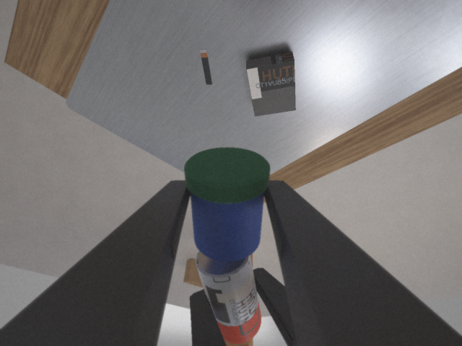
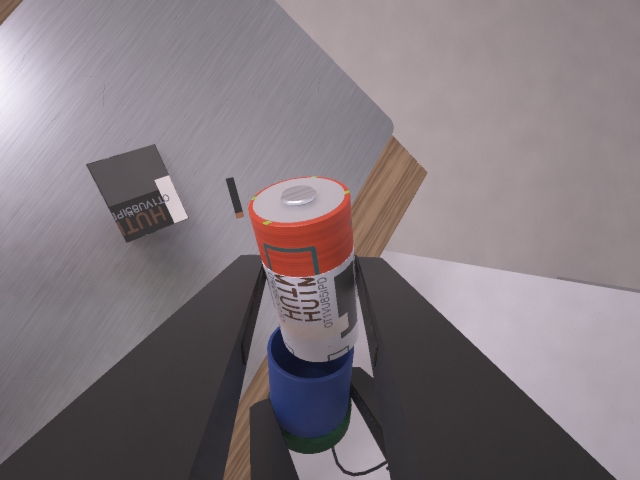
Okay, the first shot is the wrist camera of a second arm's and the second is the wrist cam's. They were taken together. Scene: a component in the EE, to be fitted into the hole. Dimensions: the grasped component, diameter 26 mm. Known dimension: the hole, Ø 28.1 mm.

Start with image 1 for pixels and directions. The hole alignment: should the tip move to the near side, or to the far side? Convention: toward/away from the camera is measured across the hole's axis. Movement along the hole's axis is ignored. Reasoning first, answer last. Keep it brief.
Image 1: tip at (222, 254), hole at (227, 236)
Image 2: tip at (321, 329), hole at (310, 344)
Let g be the gap along the axis, d the offset away from image 1's camera, and s the offset to the right in image 1
s ≈ -2.4 mm
In image 1 it looks 8.4 mm out along the axis: 0.73 g - 0.68 d - 0.01 s = 8.4
In image 2 it looks 5.1 mm out along the axis: 0.69 g + 0.66 d - 0.29 s = 5.1
Solving: g = 9.0 mm, d = -2.7 mm
So: Far side

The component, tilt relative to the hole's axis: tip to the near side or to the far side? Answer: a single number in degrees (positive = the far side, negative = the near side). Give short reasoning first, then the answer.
Tip at (222, 254)
50 mm back along its center line: (238, 319)
If it were straight, that would be at (223, 317)
The difference has a component of 2.9 px to the near side
At about 1.77 px/mm, that's 2.9 / 1.77 = 1.6 mm
Its rear end leans asin(1.6 / 50) = 2° that way, so its tip points to the far side
So: 2

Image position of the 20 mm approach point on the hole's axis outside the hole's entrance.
(227, 266)

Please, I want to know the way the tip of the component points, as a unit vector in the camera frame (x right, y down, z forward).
[-0.18, -0.88, -0.44]

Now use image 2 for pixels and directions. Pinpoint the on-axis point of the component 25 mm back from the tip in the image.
(311, 272)

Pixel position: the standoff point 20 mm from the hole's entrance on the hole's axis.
(311, 300)

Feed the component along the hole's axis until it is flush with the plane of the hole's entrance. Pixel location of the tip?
(320, 348)

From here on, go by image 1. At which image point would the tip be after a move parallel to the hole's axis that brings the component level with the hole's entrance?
(221, 240)

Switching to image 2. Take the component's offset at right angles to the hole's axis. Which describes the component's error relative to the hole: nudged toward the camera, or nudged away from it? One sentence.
It's nudged toward the camera.

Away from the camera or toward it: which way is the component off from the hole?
toward
